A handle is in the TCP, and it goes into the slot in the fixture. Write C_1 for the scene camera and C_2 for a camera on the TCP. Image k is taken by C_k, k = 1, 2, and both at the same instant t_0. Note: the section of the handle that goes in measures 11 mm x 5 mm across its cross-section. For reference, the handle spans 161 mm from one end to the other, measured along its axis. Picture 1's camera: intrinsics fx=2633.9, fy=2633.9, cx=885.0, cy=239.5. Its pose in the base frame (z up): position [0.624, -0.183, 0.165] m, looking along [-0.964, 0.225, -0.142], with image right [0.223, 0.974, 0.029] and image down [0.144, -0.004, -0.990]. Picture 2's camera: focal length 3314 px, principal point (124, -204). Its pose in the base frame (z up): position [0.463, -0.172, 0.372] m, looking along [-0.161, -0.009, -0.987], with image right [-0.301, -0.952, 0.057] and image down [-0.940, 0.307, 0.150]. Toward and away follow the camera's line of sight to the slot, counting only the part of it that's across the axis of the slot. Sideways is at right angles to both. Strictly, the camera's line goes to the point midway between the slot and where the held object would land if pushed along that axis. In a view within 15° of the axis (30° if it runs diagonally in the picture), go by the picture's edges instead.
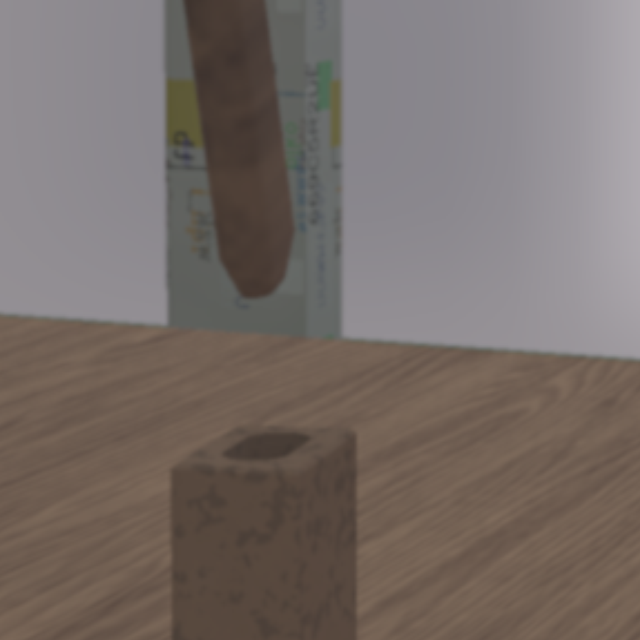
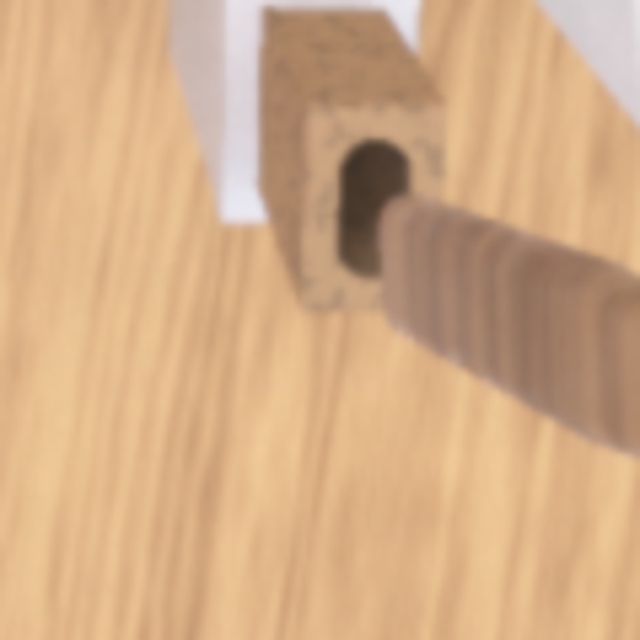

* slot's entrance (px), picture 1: (266, 446)
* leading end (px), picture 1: (263, 286)
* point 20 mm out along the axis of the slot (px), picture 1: (265, 229)
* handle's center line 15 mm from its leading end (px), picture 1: (241, 127)
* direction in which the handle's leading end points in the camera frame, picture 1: [0.05, 0.94, 0.33]
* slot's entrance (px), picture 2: (374, 209)
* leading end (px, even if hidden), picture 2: (402, 260)
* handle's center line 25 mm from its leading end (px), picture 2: (474, 292)
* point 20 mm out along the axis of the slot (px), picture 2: (408, 280)
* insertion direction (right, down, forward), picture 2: [-0.06, -0.15, 0.99]
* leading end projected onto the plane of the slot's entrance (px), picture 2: (377, 208)
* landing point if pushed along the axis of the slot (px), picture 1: (263, 446)
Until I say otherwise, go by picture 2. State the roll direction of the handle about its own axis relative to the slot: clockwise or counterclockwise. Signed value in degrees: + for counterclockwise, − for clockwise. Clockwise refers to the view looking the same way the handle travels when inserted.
1
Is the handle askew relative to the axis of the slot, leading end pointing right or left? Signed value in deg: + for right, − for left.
-8
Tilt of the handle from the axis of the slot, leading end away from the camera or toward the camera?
away
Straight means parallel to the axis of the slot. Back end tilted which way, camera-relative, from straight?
Toward the camera.
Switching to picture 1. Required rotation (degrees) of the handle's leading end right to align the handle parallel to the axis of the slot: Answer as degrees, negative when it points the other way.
-7
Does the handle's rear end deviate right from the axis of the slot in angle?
no
